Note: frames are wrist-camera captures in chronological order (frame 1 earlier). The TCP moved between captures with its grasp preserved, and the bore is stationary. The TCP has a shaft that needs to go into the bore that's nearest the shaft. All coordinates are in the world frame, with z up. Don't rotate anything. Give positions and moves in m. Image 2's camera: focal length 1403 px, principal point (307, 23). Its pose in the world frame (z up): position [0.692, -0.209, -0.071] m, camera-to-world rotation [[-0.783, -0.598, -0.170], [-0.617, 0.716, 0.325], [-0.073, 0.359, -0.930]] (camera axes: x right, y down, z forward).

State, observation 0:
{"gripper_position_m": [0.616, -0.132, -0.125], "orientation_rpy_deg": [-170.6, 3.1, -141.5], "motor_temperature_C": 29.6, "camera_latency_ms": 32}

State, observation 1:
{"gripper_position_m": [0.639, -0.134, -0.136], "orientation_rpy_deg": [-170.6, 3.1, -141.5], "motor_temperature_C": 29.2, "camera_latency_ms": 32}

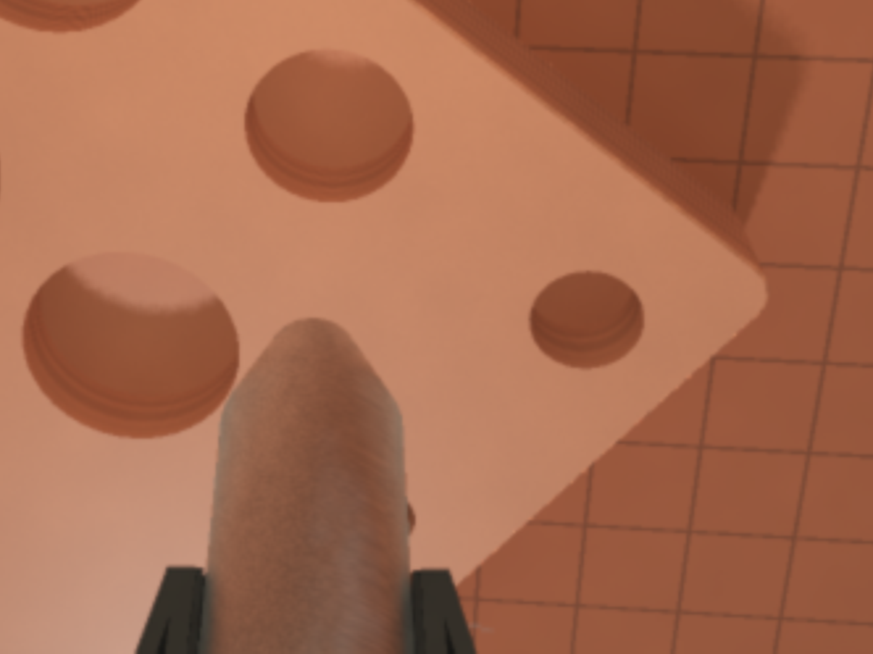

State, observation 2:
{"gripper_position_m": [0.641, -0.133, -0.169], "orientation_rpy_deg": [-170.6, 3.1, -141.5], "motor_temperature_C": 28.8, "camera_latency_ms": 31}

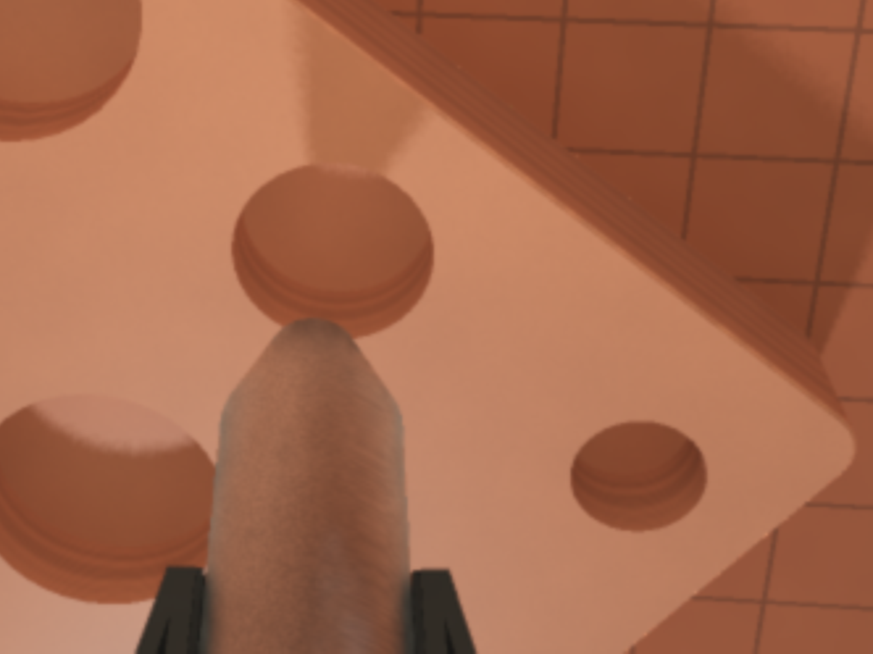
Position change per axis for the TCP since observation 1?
[0.002, 0.001, -0.033]
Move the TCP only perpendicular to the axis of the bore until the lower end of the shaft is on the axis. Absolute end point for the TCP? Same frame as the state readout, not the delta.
[0.643, -0.138, -0.169]
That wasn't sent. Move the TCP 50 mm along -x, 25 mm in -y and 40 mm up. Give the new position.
[0.591, -0.158, -0.129]
